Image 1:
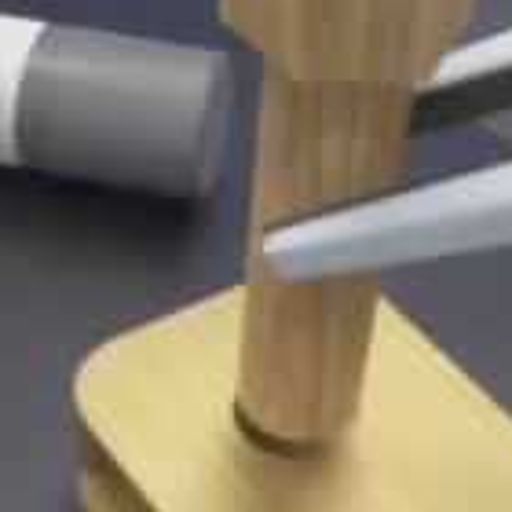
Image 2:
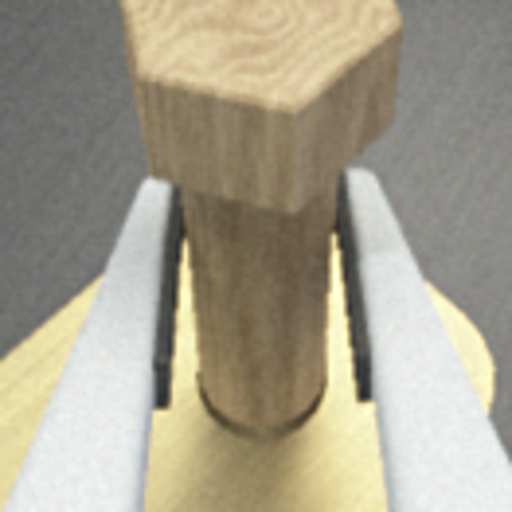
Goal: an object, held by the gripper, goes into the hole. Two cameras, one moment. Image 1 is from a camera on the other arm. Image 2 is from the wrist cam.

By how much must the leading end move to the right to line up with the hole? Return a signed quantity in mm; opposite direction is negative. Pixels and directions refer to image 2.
0.0
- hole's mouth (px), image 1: (296, 410)
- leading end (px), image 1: (298, 393)
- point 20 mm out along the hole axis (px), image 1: (310, 301)
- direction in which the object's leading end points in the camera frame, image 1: [-0.07, 0.74, 0.67]
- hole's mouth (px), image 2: (262, 372)
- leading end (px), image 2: (262, 360)
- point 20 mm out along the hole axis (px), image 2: (261, 296)
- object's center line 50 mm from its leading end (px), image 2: (258, 135)
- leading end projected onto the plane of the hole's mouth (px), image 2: (262, 372)
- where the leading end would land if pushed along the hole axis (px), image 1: (296, 410)
